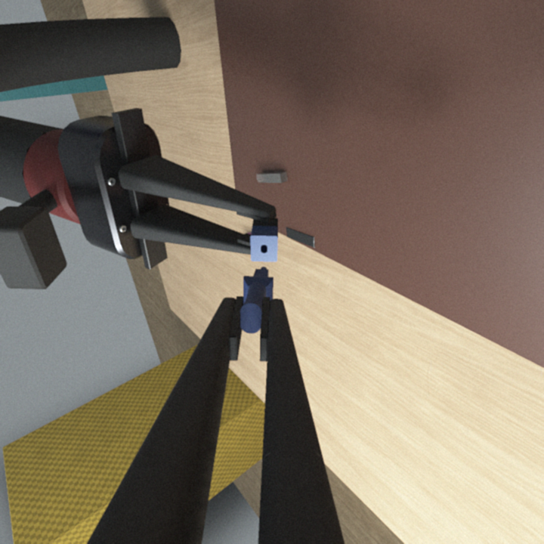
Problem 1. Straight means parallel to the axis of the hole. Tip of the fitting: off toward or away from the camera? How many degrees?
Away, 18°
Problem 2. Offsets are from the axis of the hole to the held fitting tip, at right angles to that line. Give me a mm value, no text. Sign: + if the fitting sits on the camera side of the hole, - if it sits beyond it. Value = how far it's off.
6.1
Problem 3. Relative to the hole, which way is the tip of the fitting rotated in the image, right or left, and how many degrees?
Right, 3 degrees
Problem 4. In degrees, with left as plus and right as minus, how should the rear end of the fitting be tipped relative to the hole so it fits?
-3°
